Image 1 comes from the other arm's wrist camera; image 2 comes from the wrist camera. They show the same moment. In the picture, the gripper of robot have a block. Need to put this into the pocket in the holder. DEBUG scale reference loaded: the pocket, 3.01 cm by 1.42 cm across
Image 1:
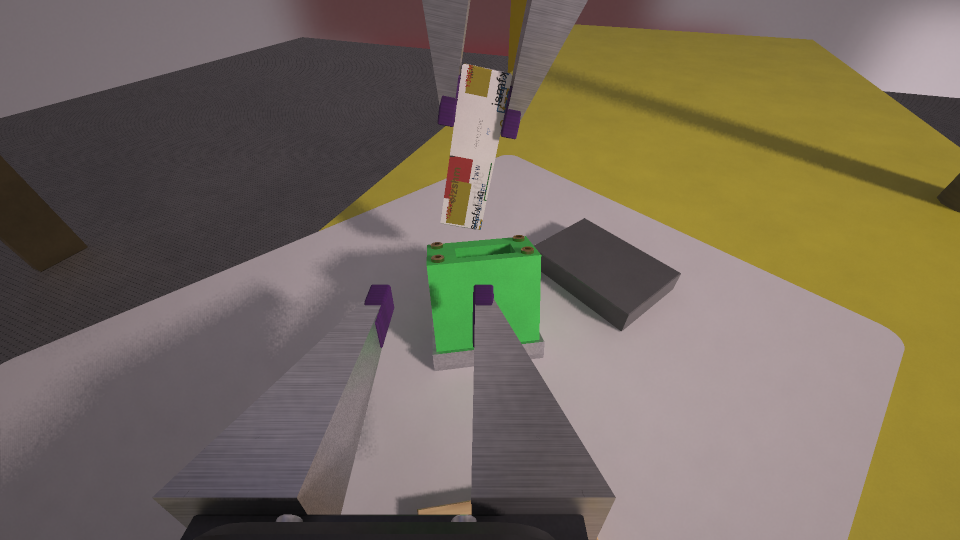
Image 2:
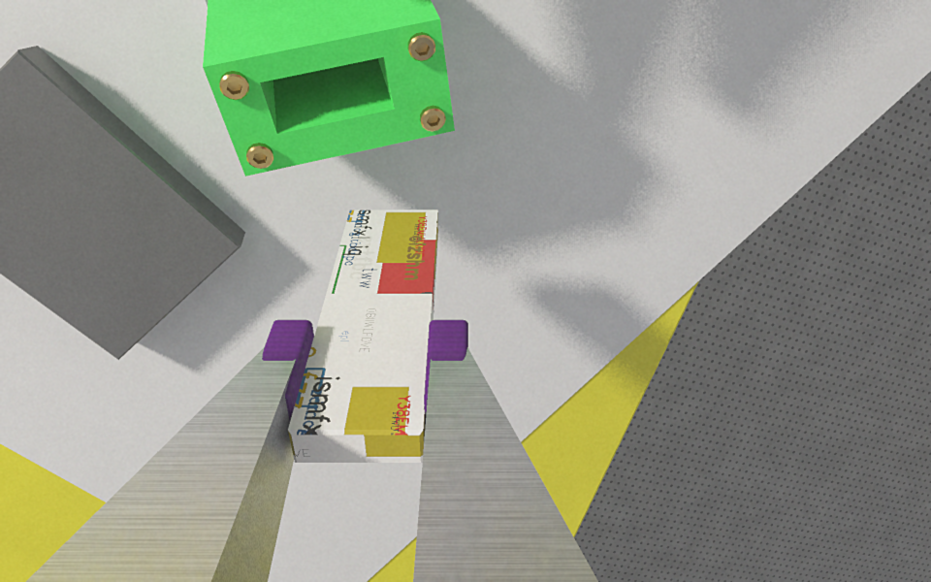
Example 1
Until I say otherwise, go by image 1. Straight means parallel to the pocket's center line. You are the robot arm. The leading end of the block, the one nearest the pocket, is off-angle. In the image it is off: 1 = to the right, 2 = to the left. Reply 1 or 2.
2
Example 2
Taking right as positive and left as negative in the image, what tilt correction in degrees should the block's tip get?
12.9°
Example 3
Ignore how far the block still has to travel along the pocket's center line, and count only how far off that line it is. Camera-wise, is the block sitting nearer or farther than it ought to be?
farther
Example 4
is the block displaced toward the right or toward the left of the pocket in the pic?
toward the left
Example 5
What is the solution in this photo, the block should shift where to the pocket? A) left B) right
B
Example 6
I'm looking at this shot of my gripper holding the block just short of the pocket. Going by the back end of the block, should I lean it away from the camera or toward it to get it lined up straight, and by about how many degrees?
Away from the camera, 8.7°
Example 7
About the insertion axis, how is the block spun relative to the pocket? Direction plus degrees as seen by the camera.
CW 7.1°
